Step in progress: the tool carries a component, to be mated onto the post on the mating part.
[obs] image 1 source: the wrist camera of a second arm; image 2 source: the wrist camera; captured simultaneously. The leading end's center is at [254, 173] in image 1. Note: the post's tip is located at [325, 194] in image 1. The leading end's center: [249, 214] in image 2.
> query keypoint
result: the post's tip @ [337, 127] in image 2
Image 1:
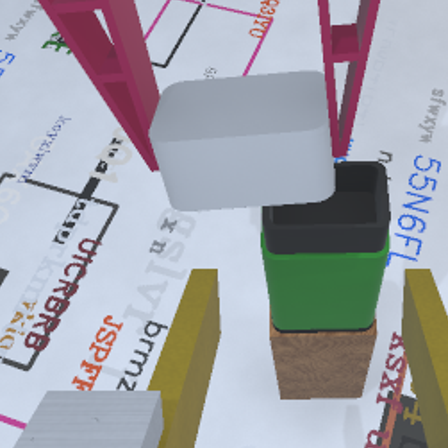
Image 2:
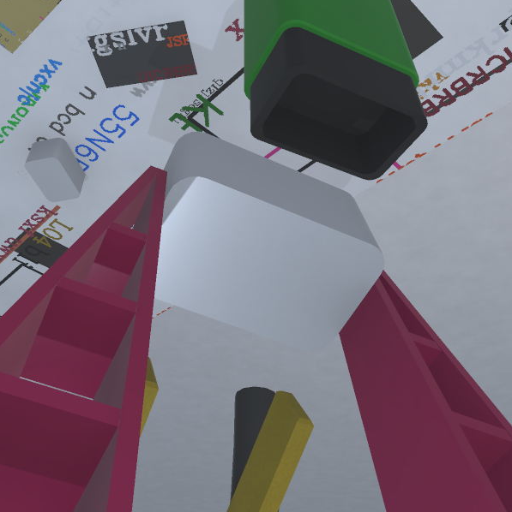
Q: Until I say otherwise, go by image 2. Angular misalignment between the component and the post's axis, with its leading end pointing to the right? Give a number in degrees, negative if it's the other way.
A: -6

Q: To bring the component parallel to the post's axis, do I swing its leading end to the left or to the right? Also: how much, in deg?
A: 6° right

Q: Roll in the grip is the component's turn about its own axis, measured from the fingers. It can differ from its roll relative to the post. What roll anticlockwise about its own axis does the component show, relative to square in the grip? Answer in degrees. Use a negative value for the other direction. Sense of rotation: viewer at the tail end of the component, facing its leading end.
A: 0

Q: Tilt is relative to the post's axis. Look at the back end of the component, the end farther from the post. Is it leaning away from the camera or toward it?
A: Toward it

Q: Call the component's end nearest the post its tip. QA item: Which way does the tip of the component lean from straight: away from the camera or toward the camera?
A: The tip leans 18° away from the camera.

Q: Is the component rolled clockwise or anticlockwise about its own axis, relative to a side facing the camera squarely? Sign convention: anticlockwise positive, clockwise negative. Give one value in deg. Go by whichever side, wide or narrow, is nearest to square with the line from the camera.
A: -33

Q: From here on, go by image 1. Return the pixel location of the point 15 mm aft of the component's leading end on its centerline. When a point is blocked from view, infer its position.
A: [245, 128]

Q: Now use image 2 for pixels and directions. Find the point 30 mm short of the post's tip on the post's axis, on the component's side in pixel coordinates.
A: [353, 213]

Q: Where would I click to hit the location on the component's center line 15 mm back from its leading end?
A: [254, 249]

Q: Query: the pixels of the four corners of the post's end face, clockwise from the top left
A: [293, 60], [434, 120], [374, 183], [245, 134]

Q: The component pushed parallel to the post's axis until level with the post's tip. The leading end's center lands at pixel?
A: [248, 130]

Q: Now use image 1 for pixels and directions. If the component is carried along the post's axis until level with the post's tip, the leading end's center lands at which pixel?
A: [261, 225]
